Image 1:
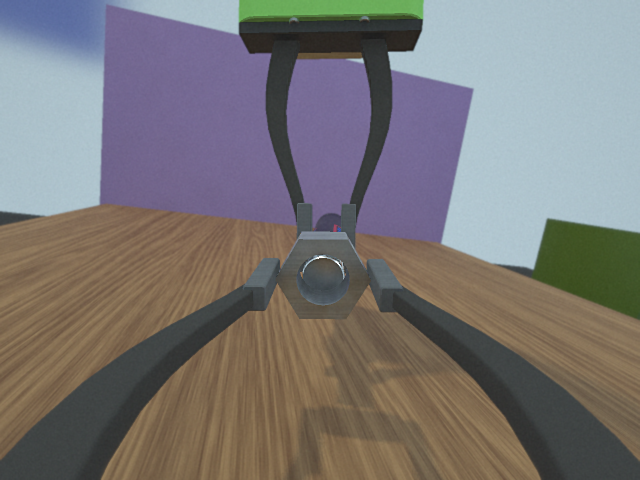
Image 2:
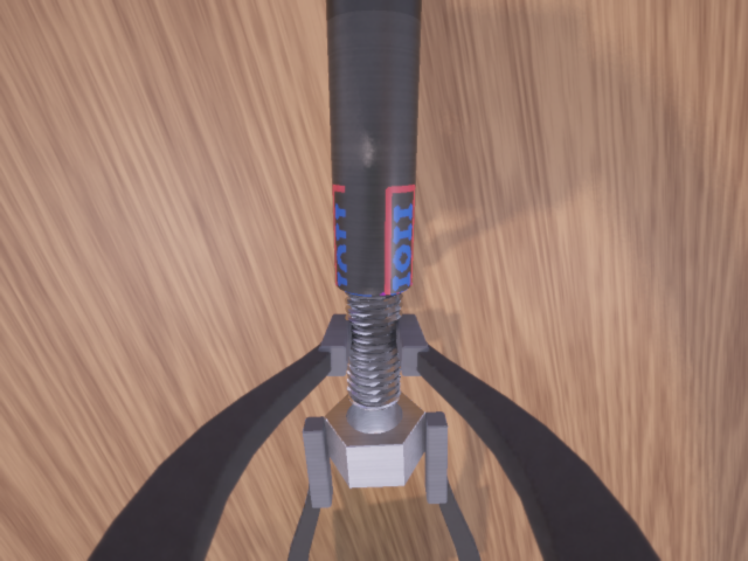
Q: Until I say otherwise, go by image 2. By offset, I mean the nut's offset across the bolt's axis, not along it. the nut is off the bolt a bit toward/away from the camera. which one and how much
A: toward, 5.6 mm
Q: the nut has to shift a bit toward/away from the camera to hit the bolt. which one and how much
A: away, 5.6 mm
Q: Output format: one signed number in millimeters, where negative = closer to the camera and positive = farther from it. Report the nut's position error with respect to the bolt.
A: -5.6
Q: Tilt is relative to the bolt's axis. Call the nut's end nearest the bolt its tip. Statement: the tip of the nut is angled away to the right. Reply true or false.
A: false
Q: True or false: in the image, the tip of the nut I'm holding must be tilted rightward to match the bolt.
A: True
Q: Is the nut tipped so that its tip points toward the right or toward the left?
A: Its tip points toward the left.
